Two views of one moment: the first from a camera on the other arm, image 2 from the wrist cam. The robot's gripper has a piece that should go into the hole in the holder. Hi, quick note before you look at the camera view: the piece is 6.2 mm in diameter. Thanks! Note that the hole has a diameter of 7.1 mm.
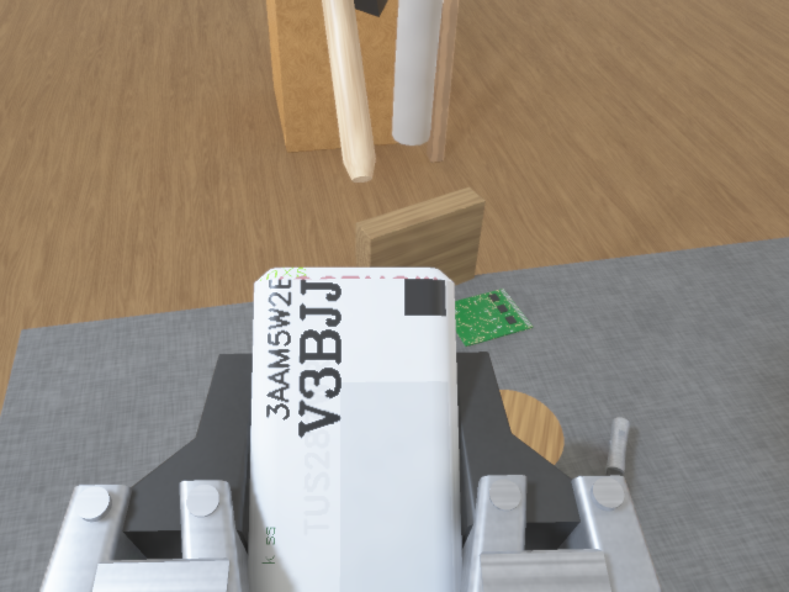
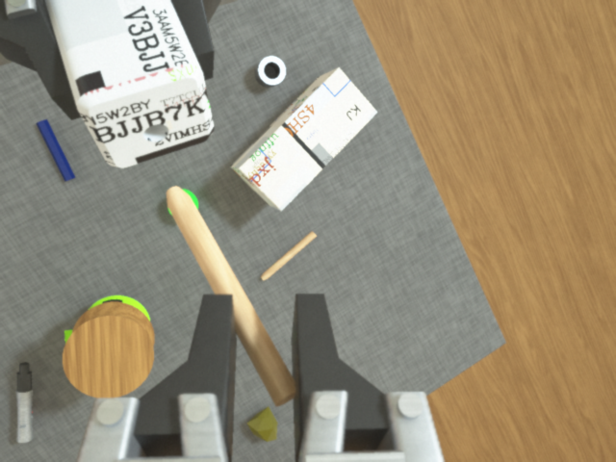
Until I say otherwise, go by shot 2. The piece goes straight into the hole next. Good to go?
No. Swing the piece's rear end 7.2° to the left, pivoting on its tip. Shift the piece 1.2 mm to the right and 1.0 mm further from the camera. Then guide it straight in.
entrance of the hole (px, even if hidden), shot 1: (356, 287)
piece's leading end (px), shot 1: (362, 179)
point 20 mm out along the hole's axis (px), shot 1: (355, 183)
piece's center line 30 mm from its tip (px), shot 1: (341, 31)
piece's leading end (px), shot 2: (173, 191)
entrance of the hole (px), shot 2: (156, 133)
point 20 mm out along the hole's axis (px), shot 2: (177, 190)
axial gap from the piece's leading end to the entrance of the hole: 20.5 mm
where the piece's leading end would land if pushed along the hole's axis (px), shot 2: (151, 132)
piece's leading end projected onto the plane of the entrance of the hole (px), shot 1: (362, 286)

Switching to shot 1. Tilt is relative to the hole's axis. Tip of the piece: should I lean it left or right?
Left.

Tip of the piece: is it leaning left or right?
Right.
